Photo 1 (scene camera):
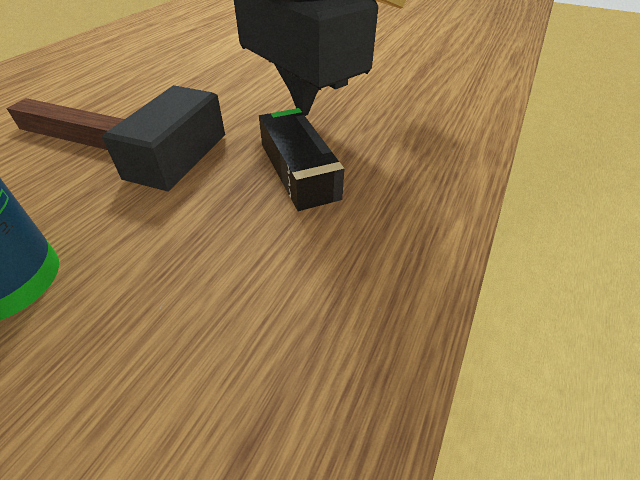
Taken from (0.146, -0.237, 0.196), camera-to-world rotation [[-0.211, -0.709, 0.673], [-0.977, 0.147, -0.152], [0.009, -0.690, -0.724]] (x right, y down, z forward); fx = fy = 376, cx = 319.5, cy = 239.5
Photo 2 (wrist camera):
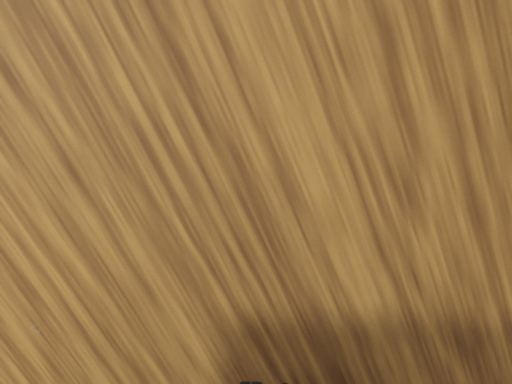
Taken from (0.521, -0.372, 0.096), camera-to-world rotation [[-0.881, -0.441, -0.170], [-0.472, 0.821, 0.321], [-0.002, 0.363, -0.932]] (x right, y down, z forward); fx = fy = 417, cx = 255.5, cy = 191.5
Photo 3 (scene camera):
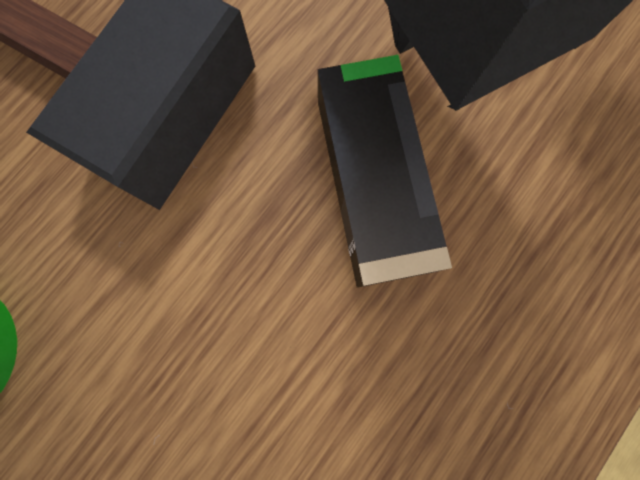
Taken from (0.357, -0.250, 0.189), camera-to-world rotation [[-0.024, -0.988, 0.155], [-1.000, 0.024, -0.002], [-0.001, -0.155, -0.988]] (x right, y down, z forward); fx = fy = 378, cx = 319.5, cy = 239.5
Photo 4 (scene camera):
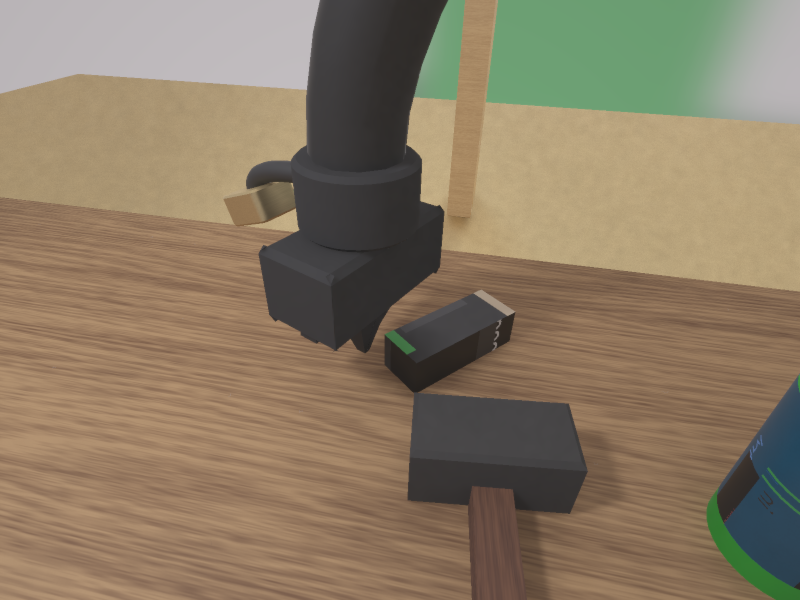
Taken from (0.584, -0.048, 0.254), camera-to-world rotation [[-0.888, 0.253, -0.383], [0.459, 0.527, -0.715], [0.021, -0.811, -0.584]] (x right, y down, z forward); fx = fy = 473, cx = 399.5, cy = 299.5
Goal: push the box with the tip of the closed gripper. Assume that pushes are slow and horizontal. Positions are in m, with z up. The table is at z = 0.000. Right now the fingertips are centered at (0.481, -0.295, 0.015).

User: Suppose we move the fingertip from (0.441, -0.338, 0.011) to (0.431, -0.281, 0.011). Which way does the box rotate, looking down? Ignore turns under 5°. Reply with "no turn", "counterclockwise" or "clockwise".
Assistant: counterclockwise
